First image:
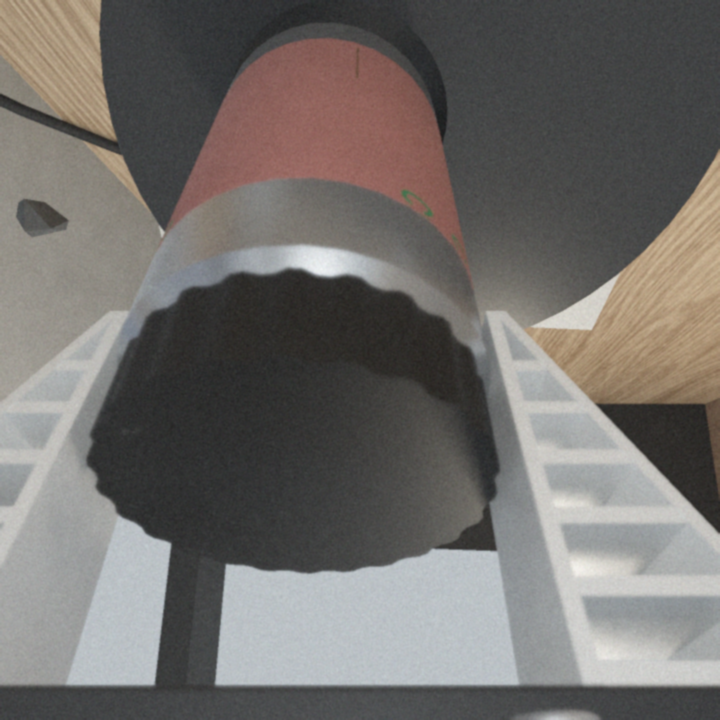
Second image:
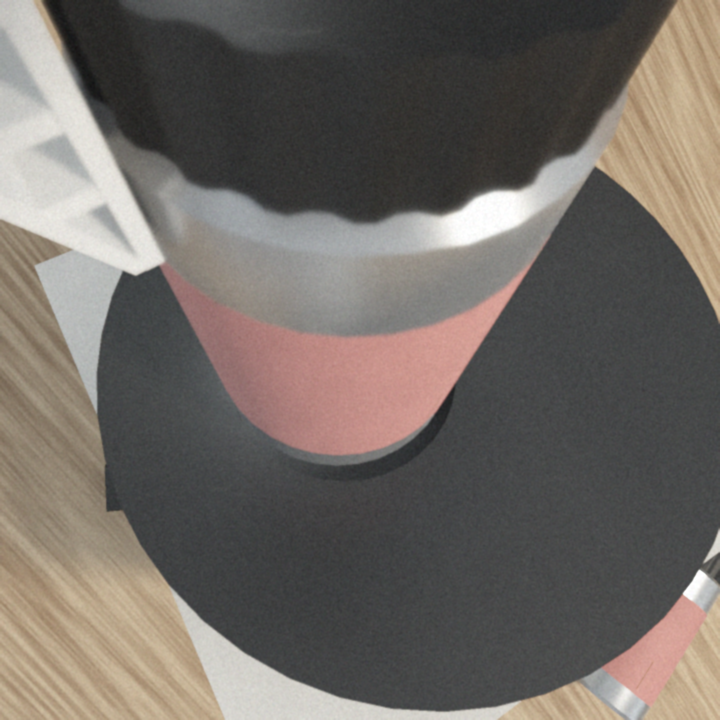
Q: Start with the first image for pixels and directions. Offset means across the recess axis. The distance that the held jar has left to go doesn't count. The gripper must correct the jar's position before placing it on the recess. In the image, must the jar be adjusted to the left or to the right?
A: To the right
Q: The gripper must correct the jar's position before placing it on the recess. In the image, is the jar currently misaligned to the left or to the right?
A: To the left
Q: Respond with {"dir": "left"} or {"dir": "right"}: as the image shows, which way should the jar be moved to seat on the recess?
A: {"dir": "right"}
